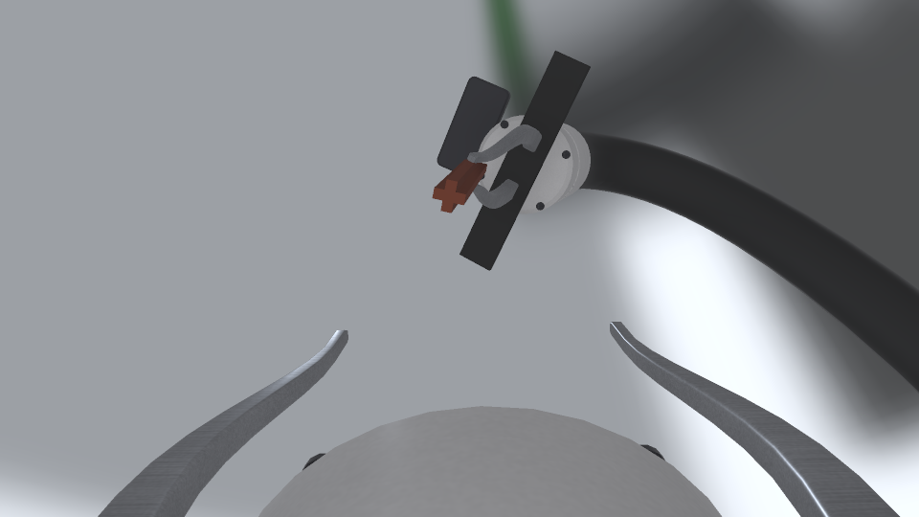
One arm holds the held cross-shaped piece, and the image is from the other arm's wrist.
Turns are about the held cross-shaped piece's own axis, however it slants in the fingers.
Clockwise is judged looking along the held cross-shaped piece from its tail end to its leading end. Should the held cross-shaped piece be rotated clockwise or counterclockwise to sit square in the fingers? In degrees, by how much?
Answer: counterclockwise, 13°

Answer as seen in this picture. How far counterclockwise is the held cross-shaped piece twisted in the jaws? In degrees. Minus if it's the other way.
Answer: 13

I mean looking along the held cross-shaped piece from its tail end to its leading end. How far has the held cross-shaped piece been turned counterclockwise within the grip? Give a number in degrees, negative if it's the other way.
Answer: -13

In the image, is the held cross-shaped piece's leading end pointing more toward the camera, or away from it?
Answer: toward

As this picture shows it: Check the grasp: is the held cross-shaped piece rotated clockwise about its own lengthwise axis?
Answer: no
